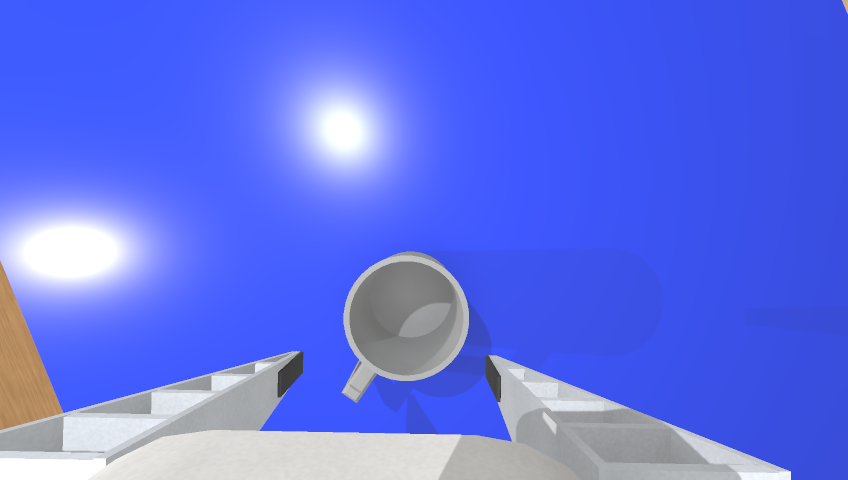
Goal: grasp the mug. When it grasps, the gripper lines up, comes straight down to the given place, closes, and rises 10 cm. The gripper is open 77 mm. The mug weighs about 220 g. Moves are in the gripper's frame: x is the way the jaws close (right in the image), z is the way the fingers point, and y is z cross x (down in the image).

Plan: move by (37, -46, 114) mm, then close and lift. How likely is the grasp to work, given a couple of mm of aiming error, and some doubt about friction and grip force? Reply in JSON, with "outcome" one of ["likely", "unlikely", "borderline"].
{"outcome": "unlikely"}

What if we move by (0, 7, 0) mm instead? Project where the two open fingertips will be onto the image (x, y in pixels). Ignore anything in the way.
(302, 377) and (485, 381)

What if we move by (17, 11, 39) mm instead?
(357, 360) and (503, 363)
